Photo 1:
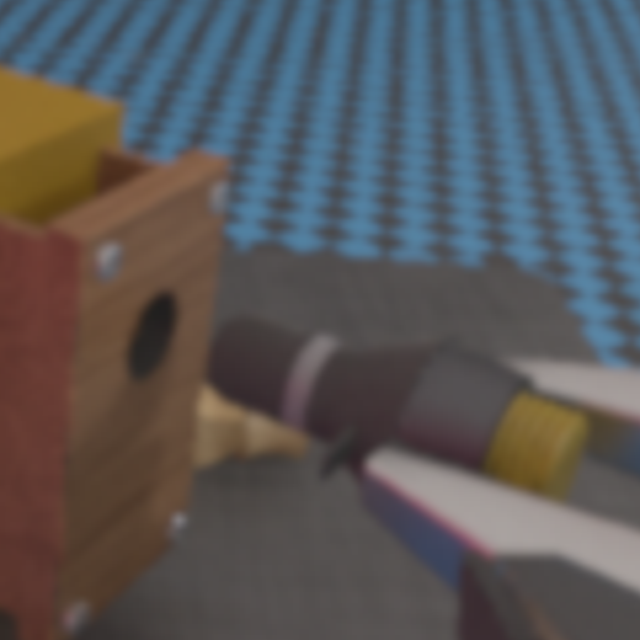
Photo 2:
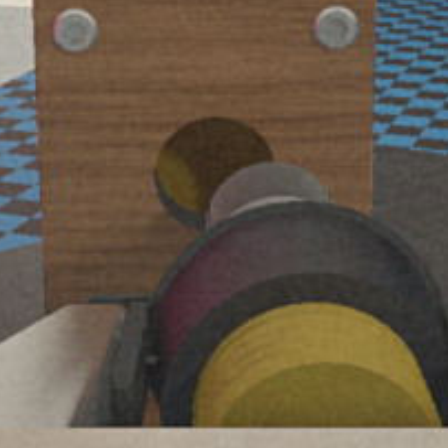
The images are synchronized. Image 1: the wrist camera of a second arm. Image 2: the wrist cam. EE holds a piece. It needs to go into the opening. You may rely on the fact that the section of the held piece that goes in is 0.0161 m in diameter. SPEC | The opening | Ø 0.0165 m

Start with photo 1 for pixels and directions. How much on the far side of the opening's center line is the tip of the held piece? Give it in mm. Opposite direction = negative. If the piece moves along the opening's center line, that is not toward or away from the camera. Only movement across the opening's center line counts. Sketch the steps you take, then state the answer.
Photo 1: tip at (224, 351), opening at (152, 336)
Photo 2: tip at (269, 215), opening at (215, 175)
Let g be the gap along the axis, d the offset away from photo 1's camera, and s the offset downward in photo 1
s ≈ -1.8 mm
In photo 1 it looks 12.3 mm out along the axis: 0.9 g + 0.43 d = 12.3
In photo 2 it looks 6.3 mm across the axis (right is positive): 0.81 d - 0.59 s = 6.3
Solving: g = 10.6 mm, d = 6.5 mm
So: 6.5

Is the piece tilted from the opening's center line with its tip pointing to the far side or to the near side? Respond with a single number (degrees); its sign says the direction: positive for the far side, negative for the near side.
0
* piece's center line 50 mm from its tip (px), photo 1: (507, 458)
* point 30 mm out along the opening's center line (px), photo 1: (312, 397)
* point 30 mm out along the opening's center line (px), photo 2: (224, 262)
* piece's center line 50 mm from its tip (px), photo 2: (311, 415)
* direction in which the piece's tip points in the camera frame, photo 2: [-0.06, -0.24, 0.97]
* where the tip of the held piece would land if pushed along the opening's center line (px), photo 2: (263, 187)
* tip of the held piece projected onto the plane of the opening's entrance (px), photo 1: (171, 331)

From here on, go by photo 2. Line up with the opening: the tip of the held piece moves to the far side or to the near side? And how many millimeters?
near side, 2.7 mm

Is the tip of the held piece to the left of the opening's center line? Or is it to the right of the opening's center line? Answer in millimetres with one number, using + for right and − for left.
6.2

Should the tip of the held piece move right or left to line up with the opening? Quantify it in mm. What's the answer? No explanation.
left, 6.2 mm
